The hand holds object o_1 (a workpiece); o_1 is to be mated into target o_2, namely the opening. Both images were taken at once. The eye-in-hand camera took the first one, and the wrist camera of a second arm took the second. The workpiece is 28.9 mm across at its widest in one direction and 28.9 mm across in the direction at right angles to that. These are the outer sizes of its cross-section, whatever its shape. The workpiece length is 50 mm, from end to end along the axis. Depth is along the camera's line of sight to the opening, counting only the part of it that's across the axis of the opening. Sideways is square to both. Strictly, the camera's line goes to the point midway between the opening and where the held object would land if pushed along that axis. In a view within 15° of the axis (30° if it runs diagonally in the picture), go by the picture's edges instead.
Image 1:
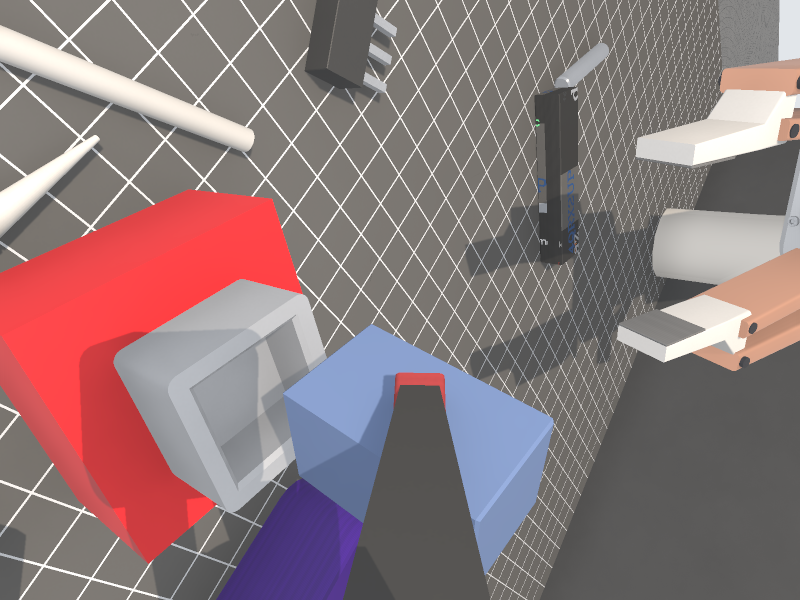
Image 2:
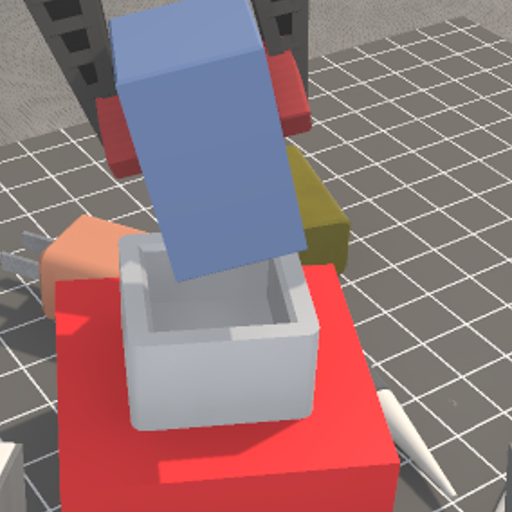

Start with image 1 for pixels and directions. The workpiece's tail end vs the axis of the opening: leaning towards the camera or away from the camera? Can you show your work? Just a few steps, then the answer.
Tip at (333, 398)
30 mm back along its center line: (433, 461)
If it were straight, that would be at (431, 438)
The difference has a component of 13.3 px away from the camera
At about 2.42 px/mm, that's 13.3 / 2.42 = 5.5 mm
Its tail end leans asin(5.5 / 30) = 11° that way, so its tip points towards the camera
Answer: Away
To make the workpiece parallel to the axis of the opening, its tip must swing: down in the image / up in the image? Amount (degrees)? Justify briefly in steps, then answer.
Tip at (333, 398)
30 mm back along its center line: (433, 461)
If it were straight, that would be at (431, 438)
The difference has a component of 20.4 px down in the image
At about 4.74 px/mm, that's 20.4 / 4.74 = 4.3 mm
Its tail end leans asin(4.3 / 30) = 8° that way, so its tip points up in the image
Answer: Down, 8 degrees
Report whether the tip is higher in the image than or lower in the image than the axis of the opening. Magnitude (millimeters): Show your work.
Tip at (333, 398), opening at (268, 401)
Gap along the axis ≈ 19.2 mm
Pushed straight in, it lands at (282, 378)
Its miss has a component of 27.2 px up in the image
Scale that way ≈ 3.91 px/mm
Offset = 27.2 / 3.91 = 7.0 mm
Answer: Higher, 7.0 mm
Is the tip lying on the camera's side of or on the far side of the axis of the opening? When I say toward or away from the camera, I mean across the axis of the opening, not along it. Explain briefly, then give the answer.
Image 1: tip at (333, 398), opening at (268, 401)
Image 2: tip at (233, 229), opening at (214, 282)
Let g be the gap along the axis, d the offset away from image 1's camera, and s the offset downward in image 1
s ≈ -7.0 mm
In image 1 it looks 13.7 mm out along the axis: 0.68 g + 0.73 d + 0.02 s = 13.7
In image 2 it looks 11.7 mm out along the axis: 0.8 g - 0.42 d + 0.44 s = 11.7
Solving: g = 19.1 mm, d = 1.2 mm
Answer: Far side
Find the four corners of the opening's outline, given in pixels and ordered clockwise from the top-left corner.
(196, 389), (295, 320), (325, 411), (240, 485)
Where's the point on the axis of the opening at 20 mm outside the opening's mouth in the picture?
(320, 425)
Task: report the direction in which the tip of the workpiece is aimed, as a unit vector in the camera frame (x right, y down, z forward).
[-0.79, -0.38, 0.49]
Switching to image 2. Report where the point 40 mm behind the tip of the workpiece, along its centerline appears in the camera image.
(192, 73)
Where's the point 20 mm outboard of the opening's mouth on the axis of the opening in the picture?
(216, 211)
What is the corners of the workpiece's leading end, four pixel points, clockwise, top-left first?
(168, 211), (283, 181), (304, 250), (179, 282)
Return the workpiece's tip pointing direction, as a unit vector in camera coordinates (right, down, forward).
[0.19, 0.77, 0.61]
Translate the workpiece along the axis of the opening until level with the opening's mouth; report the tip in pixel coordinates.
(231, 297)
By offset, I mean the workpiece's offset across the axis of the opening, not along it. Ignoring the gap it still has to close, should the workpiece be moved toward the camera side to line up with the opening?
No
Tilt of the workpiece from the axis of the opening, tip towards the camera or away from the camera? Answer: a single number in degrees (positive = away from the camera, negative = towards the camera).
+1
